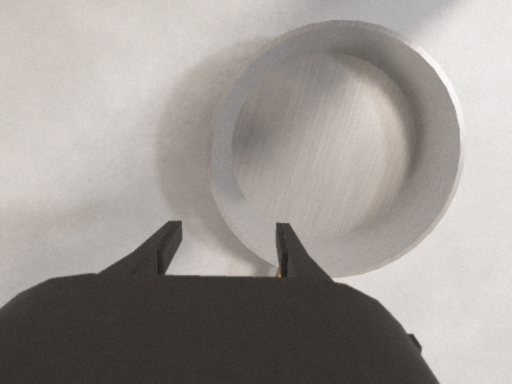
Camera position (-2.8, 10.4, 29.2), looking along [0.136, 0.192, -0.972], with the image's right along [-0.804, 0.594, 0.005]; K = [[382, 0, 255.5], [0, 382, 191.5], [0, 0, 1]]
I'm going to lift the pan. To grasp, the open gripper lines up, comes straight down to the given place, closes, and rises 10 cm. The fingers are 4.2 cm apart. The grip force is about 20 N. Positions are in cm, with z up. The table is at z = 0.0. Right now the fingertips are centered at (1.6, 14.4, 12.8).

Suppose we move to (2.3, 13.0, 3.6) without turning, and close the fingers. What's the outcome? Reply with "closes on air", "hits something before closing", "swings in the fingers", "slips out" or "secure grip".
swings in the fingers
